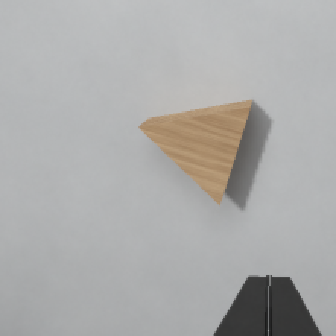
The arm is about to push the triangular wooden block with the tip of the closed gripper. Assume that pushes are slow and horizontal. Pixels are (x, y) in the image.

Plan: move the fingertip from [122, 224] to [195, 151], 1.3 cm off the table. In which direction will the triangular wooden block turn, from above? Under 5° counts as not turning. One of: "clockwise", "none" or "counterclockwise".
none
